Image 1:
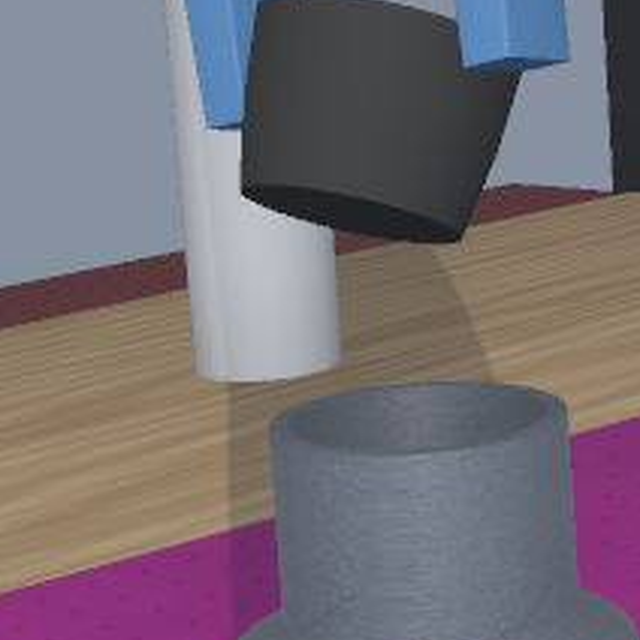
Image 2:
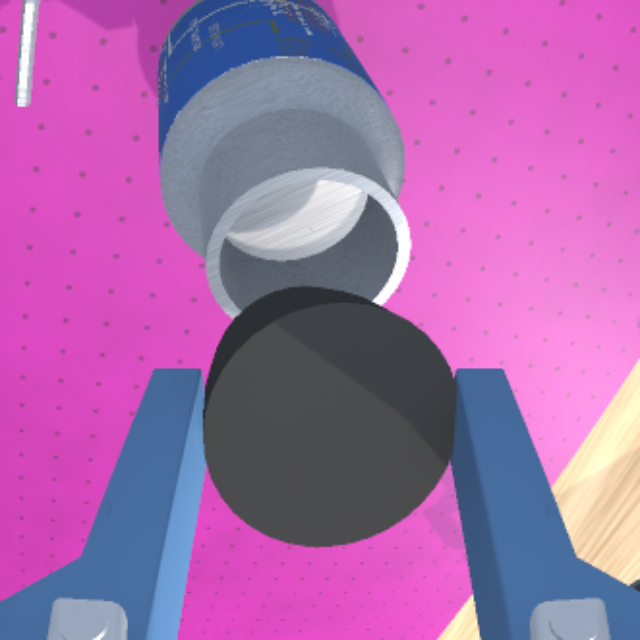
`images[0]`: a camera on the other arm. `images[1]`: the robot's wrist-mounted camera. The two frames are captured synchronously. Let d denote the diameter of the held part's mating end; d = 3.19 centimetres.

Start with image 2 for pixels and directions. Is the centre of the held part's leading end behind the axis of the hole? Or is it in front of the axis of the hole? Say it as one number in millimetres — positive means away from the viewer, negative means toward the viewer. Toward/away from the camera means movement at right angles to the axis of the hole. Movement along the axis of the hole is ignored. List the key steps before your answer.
Image 2: leading end at (301, 374), hole at (310, 259)
Image 1: leading end at (350, 215), hole at (417, 416)
Let g be the gap along the axis, d the offset away from image 2's camera, and s the offset to the right in image 2
s ≈ -6.2 mm
In image 2 it looks 16.4 mm out along the axis: 0.6 g + 0.8 d + 0.03 s = 16.4
In image 1 it looks 25.0 mm out along the axis: 0.97 g - 0.21 d - 0.1 s = 25.0
Solving: g = 25.5 mm, d = 1.6 mm
Final answer: 1.6
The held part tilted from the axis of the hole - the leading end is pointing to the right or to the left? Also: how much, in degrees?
left, 7°
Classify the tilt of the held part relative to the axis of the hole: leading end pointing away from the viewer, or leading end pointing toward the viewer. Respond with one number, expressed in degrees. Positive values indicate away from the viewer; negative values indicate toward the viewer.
23
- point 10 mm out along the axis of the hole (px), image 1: (412, 337)
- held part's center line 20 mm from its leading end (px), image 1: (385, 59)
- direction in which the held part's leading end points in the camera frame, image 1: [-0.21, 0.97, -0.16]
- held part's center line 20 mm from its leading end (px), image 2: (330, 423)
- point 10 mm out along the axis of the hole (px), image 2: (320, 294)
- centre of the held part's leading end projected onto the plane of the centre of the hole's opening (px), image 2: (278, 276)
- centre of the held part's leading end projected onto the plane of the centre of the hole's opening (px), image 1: (365, 417)
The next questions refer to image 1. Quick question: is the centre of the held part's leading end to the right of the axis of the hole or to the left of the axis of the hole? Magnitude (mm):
left, 6.4 mm
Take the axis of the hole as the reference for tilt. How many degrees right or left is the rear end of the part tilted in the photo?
16° right.
